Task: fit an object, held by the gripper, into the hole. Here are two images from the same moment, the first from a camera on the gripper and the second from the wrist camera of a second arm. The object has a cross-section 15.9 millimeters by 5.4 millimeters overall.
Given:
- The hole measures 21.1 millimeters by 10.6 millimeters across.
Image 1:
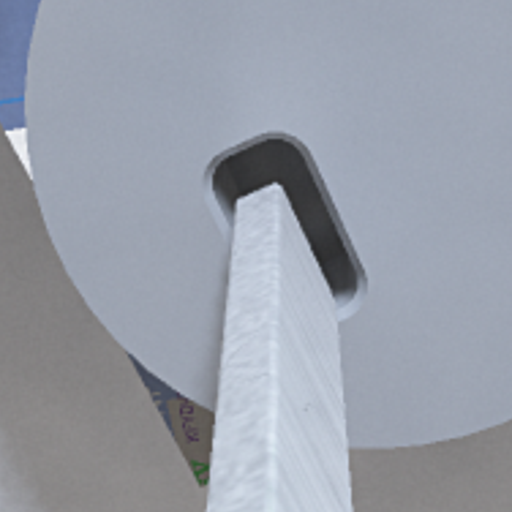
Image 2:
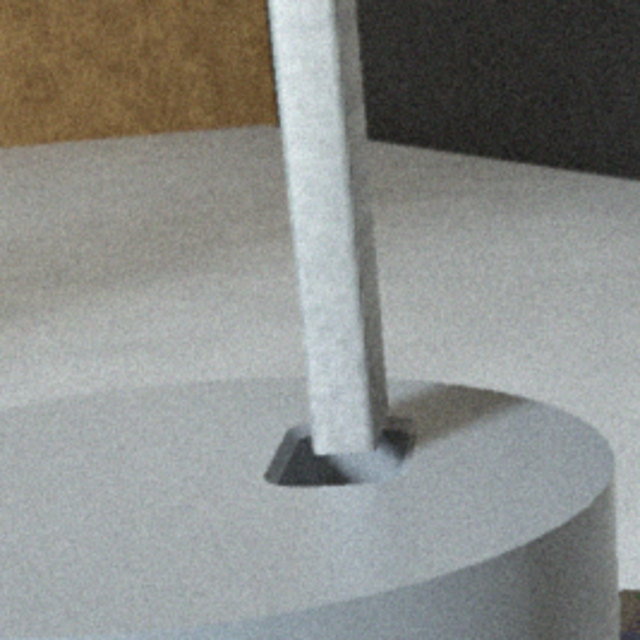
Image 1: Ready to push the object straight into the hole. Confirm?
Yes. It's lined up and straight, so guide it straight in.
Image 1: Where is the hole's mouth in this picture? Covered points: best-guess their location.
[286, 237]
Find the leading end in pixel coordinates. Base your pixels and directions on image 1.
[286, 255]
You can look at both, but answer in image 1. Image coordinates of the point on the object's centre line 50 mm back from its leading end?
[286, 471]
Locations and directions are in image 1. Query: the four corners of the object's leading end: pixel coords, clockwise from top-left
[233, 201], [279, 181], [338, 307], [293, 326]
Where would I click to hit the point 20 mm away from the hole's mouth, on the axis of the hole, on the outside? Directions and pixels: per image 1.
[286, 304]
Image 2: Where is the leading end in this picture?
[352, 429]
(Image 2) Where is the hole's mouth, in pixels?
[345, 449]
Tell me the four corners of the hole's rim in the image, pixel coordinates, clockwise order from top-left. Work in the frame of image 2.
[301, 422], [411, 417], [395, 479], [269, 485]
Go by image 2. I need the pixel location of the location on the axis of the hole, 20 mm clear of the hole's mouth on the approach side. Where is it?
[324, 220]
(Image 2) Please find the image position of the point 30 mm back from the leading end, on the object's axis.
[320, 78]
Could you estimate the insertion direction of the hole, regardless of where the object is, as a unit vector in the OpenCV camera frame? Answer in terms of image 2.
[0.05, 0.93, 0.37]
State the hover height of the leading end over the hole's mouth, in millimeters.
1.4 mm
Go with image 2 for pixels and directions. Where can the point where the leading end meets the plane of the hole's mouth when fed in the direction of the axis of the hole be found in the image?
[354, 444]
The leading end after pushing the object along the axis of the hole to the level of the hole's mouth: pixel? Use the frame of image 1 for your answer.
[286, 251]
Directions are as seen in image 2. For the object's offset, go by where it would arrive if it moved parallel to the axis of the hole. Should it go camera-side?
Yes.
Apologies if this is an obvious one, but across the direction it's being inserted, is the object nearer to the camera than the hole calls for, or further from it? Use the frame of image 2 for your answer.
further
